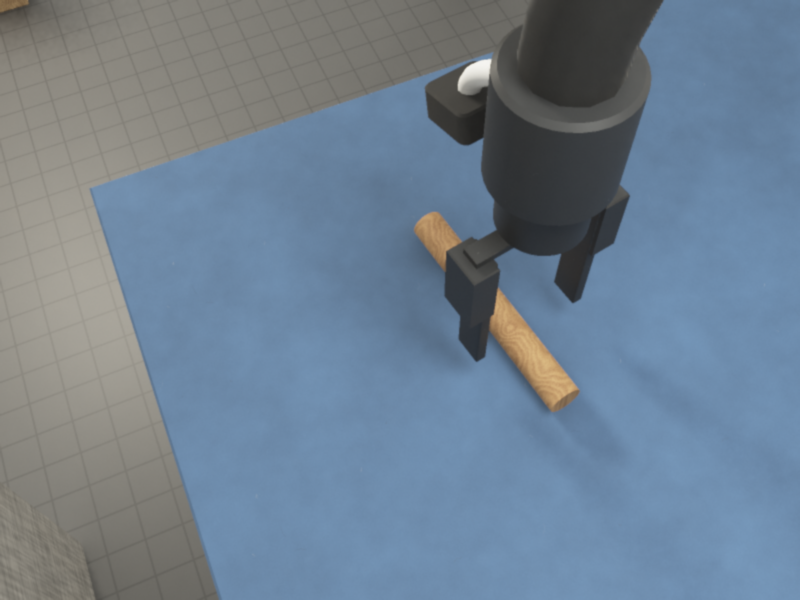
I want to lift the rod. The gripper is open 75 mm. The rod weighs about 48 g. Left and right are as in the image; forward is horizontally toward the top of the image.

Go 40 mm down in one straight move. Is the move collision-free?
No.
